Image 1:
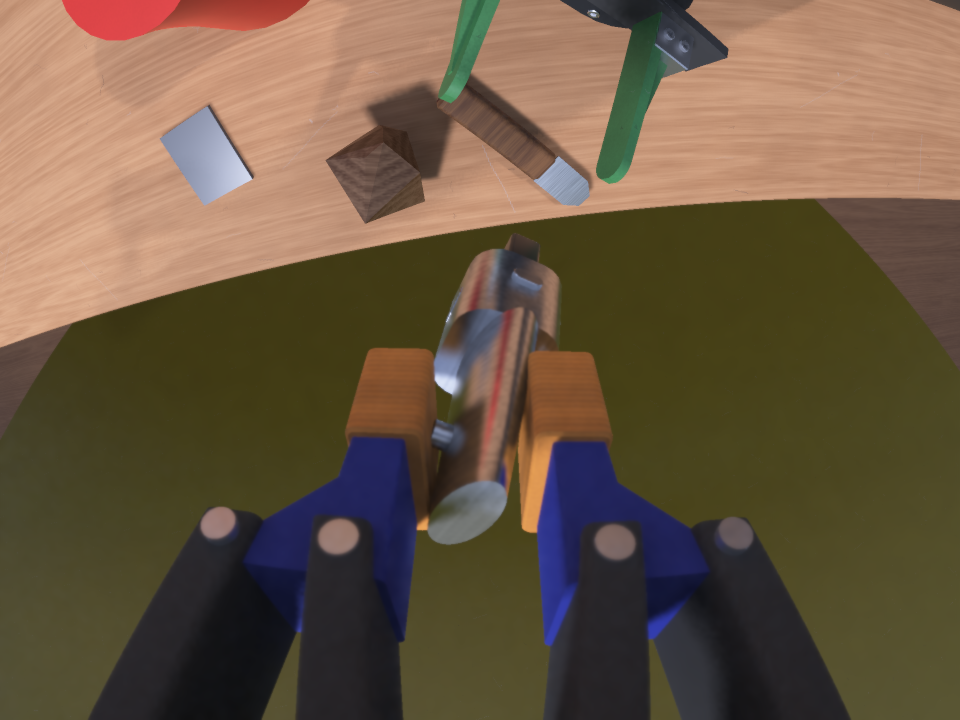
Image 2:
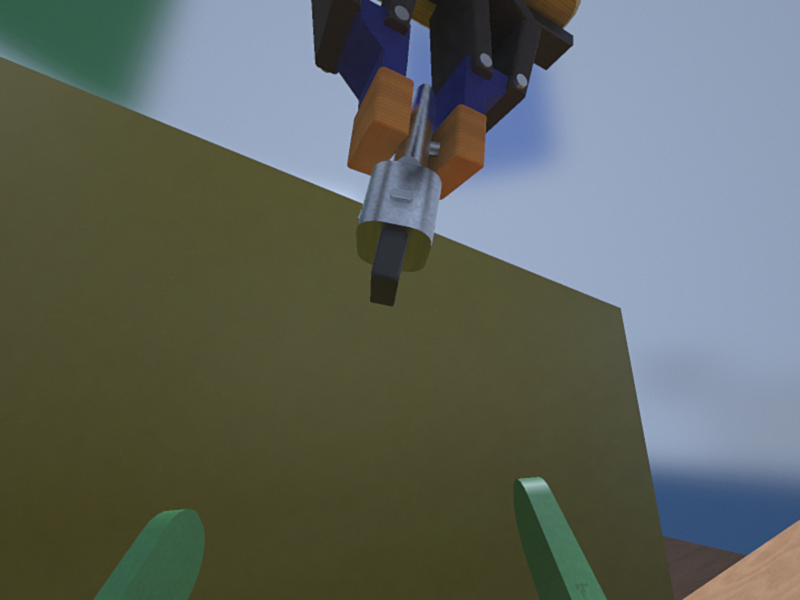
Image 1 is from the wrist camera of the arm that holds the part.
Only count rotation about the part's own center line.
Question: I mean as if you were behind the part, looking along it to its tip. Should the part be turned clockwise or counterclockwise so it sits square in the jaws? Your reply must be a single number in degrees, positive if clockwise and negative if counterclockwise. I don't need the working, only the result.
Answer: -21

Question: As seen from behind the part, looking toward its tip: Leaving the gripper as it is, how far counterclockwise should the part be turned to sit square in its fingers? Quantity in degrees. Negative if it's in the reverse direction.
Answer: 21

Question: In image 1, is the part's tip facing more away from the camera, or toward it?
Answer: away
